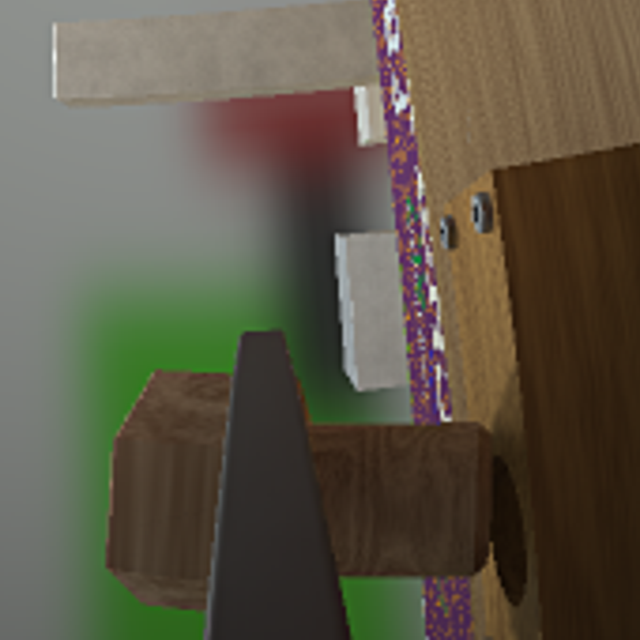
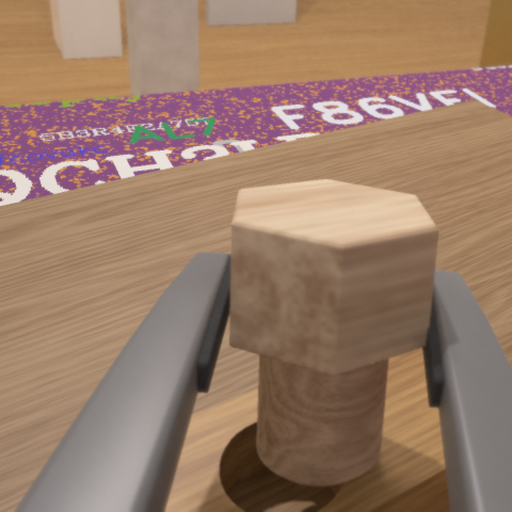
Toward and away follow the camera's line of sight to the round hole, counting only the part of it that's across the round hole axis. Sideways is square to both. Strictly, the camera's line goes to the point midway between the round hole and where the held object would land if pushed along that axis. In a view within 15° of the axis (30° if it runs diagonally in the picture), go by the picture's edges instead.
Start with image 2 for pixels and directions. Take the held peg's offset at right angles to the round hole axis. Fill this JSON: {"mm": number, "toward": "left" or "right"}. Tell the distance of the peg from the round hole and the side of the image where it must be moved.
{"mm": 6.8, "toward": "left"}
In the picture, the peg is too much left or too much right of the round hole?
Too much right
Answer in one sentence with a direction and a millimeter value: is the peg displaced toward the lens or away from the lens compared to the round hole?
It is displaced 1.5 mm away from the lens.
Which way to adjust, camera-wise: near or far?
Near.
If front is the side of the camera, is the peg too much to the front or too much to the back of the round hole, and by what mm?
Too much to the back, 1.5 mm.
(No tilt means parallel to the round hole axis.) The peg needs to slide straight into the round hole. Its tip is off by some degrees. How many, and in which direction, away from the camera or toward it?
13 degrees, toward the camera.
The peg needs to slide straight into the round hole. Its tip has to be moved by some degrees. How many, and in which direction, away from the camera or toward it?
13 degrees, away from the camera.
